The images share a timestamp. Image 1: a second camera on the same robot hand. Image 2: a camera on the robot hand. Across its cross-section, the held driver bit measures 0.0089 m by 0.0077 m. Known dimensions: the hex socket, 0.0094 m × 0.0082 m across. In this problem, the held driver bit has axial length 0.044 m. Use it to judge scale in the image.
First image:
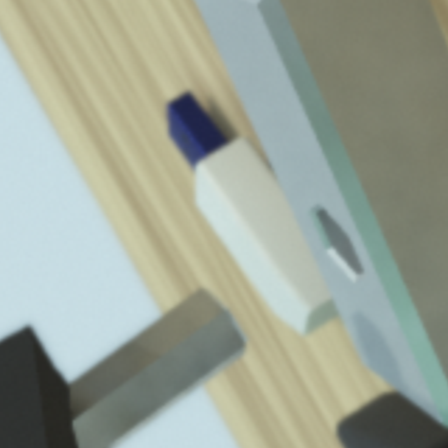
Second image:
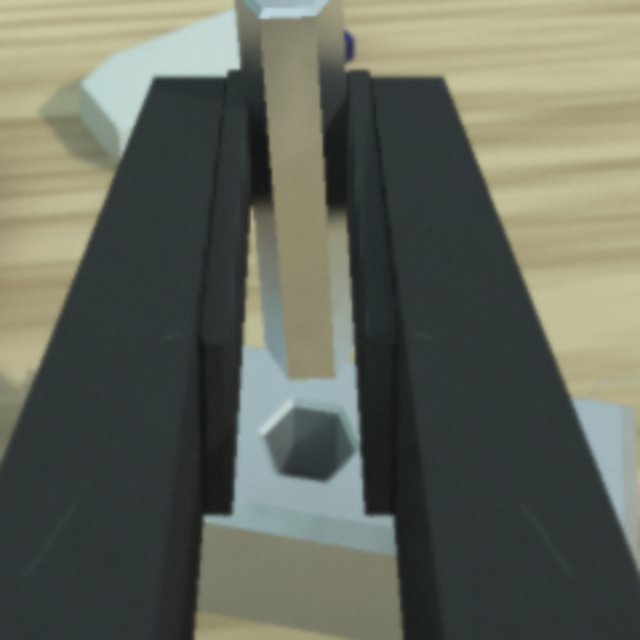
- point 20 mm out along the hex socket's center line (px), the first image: (181, 339)
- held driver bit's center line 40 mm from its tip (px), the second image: (289, 19)
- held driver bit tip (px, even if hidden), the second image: (311, 348)

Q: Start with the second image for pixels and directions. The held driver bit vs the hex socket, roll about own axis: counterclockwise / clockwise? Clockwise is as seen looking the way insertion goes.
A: counterclockwise

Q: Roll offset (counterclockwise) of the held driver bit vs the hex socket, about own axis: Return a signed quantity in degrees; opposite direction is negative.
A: 10
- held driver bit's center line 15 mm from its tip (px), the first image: (112, 401)
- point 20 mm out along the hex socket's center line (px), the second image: (313, 296)
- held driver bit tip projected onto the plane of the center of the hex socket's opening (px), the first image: (343, 246)
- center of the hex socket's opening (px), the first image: (336, 243)

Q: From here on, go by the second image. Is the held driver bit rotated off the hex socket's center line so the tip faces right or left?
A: right

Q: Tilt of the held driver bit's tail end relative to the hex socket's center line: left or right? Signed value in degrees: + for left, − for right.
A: 4

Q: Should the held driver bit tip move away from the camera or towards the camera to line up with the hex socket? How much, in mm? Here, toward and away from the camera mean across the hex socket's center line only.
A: away, 1.7 mm

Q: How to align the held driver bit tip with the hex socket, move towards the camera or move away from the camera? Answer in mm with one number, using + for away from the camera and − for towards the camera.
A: 1.7
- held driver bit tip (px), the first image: (226, 318)

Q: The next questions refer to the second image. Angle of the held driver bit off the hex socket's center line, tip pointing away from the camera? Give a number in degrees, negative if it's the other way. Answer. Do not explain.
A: 2

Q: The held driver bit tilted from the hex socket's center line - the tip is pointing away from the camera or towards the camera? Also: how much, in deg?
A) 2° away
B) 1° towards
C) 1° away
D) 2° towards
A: A
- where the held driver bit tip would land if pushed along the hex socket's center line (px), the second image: (308, 453)
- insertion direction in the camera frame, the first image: [0.85, -0.50, 0.13]
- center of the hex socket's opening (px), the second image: (309, 439)

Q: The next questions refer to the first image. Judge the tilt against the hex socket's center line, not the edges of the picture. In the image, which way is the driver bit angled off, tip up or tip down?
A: Tip up

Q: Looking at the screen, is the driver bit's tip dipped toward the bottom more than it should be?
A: No
